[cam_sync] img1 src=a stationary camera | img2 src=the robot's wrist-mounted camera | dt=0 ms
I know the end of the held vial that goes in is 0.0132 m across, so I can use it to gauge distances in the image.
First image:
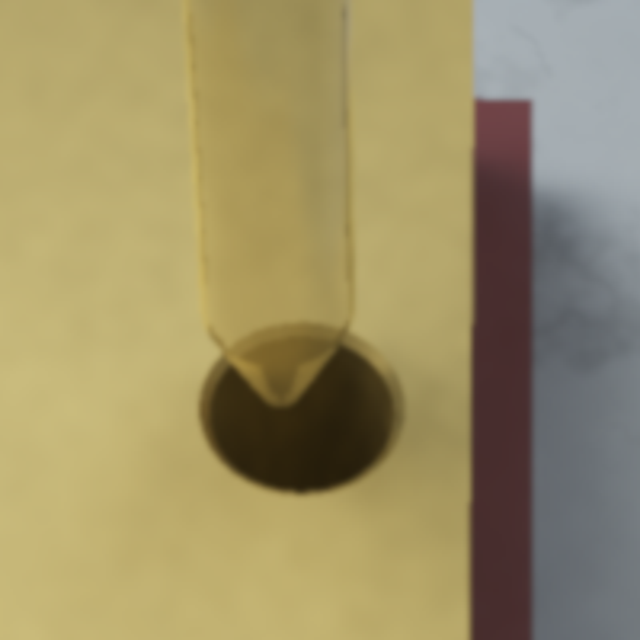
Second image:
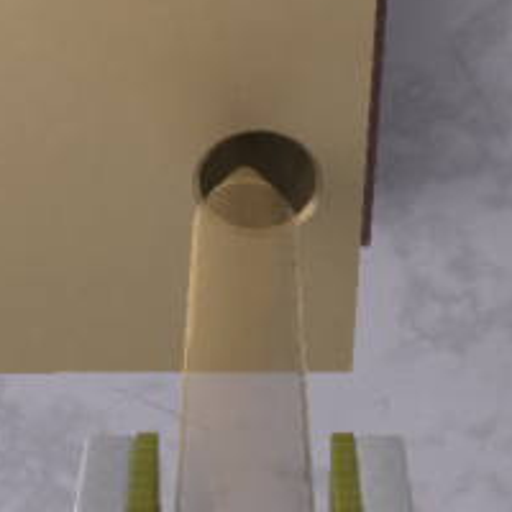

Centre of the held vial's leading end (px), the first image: (281, 391)
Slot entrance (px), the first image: (301, 407)
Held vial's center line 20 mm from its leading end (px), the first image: (275, 245)
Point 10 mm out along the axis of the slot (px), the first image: (302, 343)
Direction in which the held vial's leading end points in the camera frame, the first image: [0.01, 0.60, 0.80]
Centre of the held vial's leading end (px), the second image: (244, 177)
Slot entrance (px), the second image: (258, 185)
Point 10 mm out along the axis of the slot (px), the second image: (260, 231)
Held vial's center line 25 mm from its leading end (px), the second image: (244, 291)
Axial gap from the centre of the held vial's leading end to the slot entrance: 0.3 mm
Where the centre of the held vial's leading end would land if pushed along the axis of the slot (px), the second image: (244, 176)
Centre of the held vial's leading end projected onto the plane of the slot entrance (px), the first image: (281, 393)
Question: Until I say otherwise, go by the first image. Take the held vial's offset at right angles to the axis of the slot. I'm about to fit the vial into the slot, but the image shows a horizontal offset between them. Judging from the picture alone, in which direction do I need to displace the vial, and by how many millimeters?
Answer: Right, 1.8 mm.
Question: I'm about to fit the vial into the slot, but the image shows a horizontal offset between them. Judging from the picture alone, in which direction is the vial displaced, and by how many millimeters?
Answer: Left, 1.8 mm.
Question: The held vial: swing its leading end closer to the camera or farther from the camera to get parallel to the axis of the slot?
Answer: Farther
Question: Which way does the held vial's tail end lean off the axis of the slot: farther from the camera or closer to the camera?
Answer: Farther
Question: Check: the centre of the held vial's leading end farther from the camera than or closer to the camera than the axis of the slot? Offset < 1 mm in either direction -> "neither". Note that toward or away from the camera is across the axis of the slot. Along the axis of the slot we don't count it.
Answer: Farther
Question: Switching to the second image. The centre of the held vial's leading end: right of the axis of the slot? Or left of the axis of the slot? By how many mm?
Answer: 1.8 mm left
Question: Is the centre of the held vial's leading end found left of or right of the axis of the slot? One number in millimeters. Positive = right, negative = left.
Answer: -1.8
